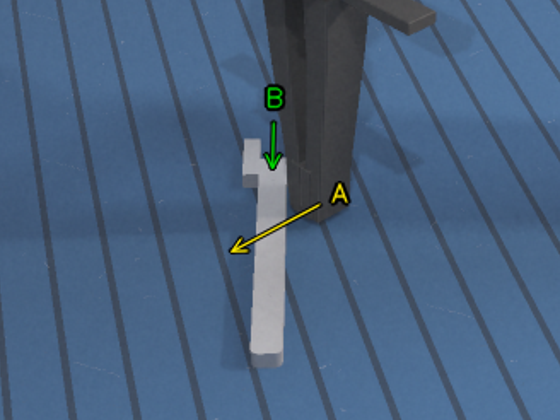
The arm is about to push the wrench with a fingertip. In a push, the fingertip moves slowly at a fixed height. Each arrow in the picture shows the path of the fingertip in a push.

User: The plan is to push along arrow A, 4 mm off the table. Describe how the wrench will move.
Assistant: It slides, and turns counterclockwise by about 20° (seen from above).
